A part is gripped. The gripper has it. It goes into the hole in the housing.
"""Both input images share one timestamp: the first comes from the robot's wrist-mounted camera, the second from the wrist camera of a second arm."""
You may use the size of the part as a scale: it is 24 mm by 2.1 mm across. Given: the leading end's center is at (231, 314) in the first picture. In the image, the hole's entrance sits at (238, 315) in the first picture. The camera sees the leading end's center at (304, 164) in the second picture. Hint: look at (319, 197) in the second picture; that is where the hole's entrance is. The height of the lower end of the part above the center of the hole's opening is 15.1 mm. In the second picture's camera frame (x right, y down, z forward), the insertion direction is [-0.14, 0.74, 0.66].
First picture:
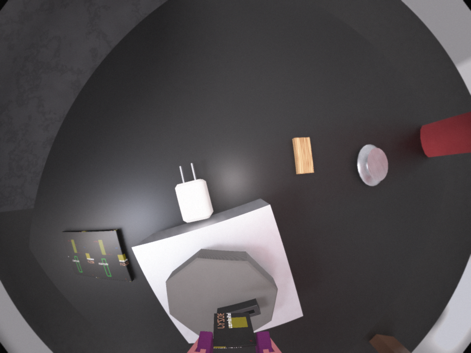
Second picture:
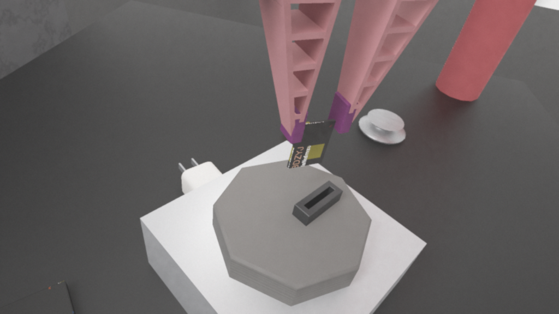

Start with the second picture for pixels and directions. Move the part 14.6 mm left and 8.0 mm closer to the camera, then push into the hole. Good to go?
No. That move goes the wrong way. Swing the part's tail end 4° closer to the camera, pivoting on its leading end. Turn it 19° counterclockwise, as seen from its tail end. Move the part 14.6 mm right and 8.0 mm closer to the camera. Then slide it straight in.

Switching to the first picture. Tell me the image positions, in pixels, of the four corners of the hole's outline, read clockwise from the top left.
(222, 317), (253, 309), (255, 312), (224, 320)

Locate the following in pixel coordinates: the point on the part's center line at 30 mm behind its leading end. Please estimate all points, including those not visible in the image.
(234, 344)

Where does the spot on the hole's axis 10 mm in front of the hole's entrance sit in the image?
(239, 323)

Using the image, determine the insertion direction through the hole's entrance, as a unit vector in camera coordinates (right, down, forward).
[-0.02, 0.02, 1.00]

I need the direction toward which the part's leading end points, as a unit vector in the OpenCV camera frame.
[-0.08, 0.05, 1.00]

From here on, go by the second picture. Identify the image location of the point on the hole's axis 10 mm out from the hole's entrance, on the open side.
(323, 186)

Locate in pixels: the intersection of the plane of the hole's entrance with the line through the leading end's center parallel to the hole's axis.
(300, 181)

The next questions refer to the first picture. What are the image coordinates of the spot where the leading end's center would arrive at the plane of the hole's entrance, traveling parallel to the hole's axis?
(231, 301)

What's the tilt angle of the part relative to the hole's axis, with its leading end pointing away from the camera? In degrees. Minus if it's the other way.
2

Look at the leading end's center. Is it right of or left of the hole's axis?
left

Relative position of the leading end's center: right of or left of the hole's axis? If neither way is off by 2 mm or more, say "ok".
left
